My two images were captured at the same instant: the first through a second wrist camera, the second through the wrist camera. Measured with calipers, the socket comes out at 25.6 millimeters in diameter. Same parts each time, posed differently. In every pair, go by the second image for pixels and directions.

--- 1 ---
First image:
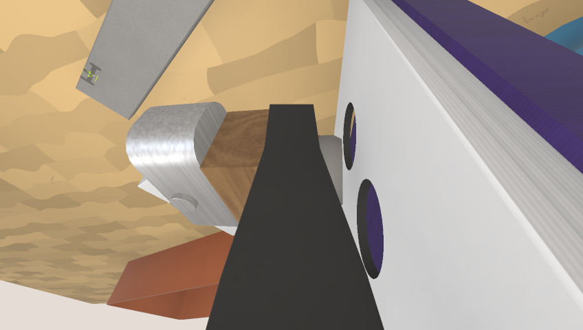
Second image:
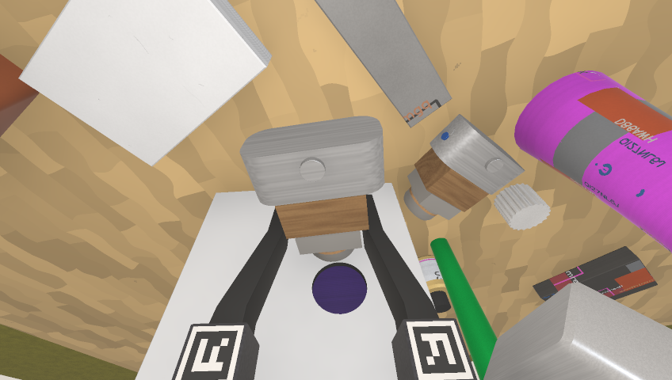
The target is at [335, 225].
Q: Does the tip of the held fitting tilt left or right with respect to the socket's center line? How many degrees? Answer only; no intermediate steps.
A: Right, 6°
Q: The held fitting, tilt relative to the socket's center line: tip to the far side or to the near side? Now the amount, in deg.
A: Near side, 5°
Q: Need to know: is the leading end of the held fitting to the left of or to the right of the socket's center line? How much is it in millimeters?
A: Left, 1 mm

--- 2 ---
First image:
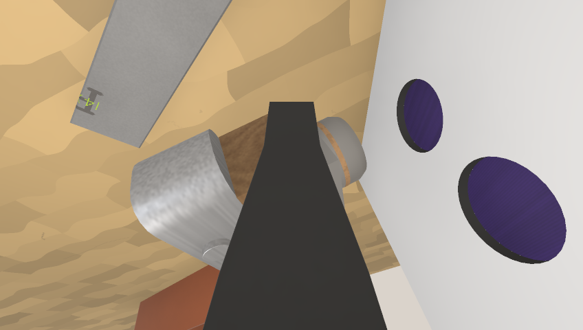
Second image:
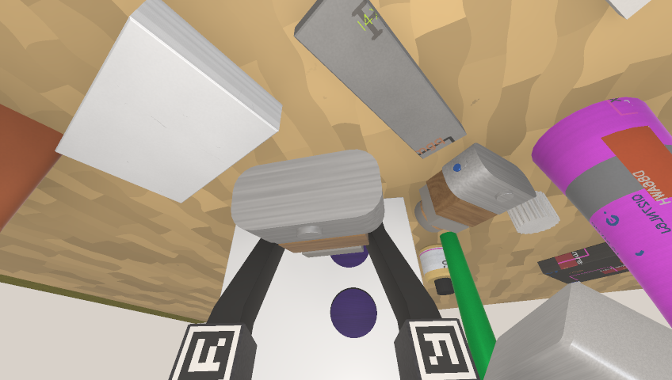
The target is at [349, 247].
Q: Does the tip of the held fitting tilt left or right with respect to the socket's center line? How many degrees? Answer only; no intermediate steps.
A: Right, 8°
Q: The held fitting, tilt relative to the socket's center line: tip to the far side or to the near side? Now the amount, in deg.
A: Far side, 12°
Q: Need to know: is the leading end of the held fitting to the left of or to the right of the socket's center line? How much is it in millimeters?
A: Left, 5 mm

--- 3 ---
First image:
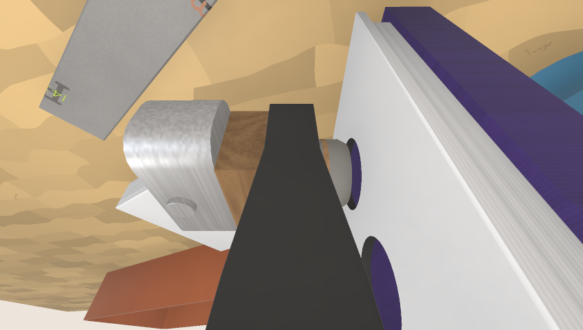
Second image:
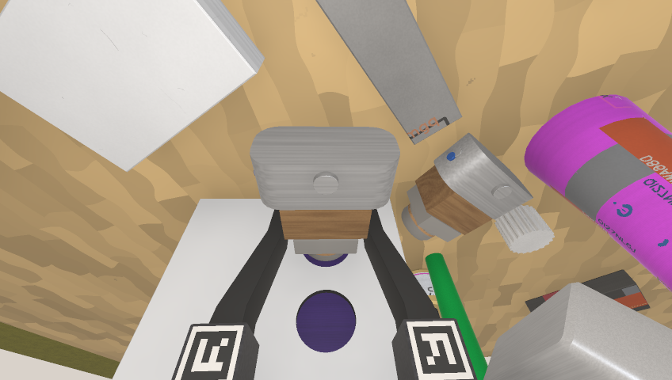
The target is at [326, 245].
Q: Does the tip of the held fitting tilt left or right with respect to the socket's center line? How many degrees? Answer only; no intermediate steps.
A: 0°
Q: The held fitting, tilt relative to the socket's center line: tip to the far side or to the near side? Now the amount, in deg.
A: 0°
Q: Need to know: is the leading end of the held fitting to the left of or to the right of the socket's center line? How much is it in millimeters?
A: 0 mm

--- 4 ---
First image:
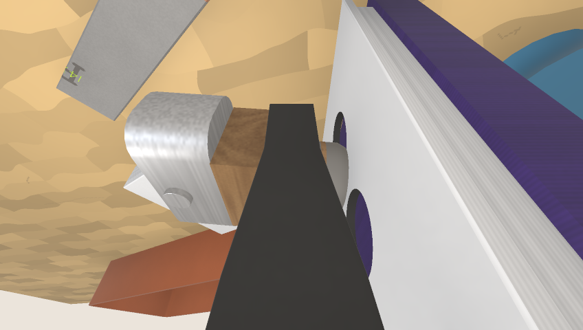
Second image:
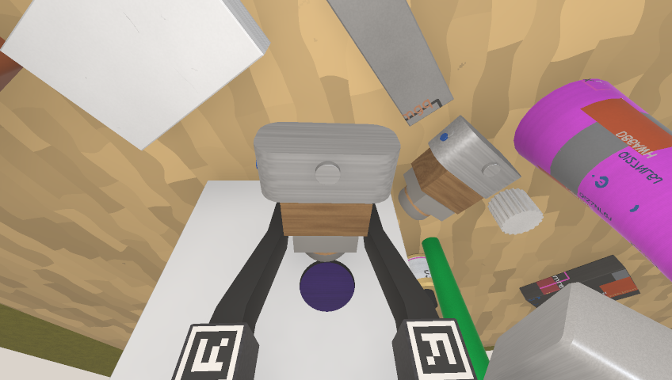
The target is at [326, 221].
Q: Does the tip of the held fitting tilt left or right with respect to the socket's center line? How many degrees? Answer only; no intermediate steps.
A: Left, 1°
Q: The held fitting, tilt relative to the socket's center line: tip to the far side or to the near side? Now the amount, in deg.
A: Near side, 5°
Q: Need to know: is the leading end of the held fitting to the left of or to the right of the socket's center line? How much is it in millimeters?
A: Left, 1 mm
